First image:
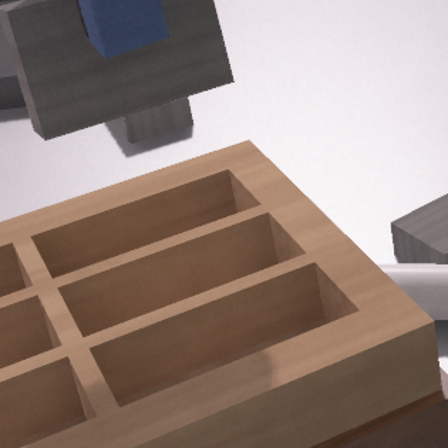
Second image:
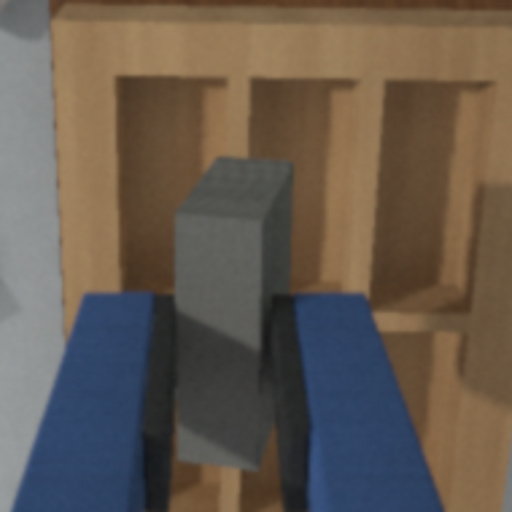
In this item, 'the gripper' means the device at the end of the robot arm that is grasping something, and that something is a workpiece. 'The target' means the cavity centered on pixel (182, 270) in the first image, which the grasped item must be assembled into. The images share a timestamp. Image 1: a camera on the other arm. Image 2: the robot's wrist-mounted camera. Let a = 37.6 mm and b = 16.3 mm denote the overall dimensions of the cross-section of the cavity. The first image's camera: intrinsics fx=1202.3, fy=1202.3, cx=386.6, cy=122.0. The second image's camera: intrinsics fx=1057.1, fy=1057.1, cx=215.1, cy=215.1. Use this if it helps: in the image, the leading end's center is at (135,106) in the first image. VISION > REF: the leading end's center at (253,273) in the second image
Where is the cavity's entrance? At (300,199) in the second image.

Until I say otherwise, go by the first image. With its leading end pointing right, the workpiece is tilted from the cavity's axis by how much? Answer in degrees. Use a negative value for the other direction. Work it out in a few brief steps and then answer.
Leading end at (135,106)
10 mm back along its center line: (118,45)
If it were straight, that would be at (121,48)
The difference has a component of 2.8 px left
At about 6.58 px/mm, that's 2.8 / 6.58 = 0.4 mm
Its tail end leans asin(0.4 / 10) = 2° that way, so its leading end points right
=> 2
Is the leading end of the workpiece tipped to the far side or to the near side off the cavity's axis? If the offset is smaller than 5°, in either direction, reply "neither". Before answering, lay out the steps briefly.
Leading end at (135,106)
10 mm back along its center line: (118,45)
If it were straight, that would be at (121,48)
The difference has a component of 4.9 px to the far side
At about 2.33 px/mm, that's 4.9 / 2.33 = 2.1 mm
Its tail end leans asin(2.1 / 10) = 12° that way, so its leading end points to the near side
=> Near side
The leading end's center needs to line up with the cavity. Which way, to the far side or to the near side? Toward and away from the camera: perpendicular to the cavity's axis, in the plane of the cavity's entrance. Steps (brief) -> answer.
The first image: leading end at (135,106), cavity at (182,270)
The second image: leading end at (253,273), cavity at (300,199)
Let g be the gap along the axis, d the offset away from the first image's camera, and s the offset to the right in the first image
s ≈ -1.4 mm
In the first image it looks 26.9 mm out along the axis: 0.85 g + 0.53 d = 26.9
In the second image it looks -7.4 mm across the axis (right is positive): -0.92 d + 0.4 s = -7.4
Solving: g = 27.0 mm, d = 7.4 mm
=> Near side
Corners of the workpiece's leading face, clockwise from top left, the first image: (33,131), (216,75), (234,82), (45,141)
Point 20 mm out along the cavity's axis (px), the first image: (157,163)
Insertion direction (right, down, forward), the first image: [0.11, 0.89, 0.45]
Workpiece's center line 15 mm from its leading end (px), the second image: (227,326)
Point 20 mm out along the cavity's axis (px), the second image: (309,253)
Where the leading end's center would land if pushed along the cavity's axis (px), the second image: (250,197)
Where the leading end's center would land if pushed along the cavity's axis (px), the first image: (168,249)
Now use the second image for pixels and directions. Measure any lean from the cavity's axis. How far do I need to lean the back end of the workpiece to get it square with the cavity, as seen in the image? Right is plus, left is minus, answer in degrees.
12°
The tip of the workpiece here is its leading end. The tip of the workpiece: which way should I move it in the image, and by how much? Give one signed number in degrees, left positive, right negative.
12°
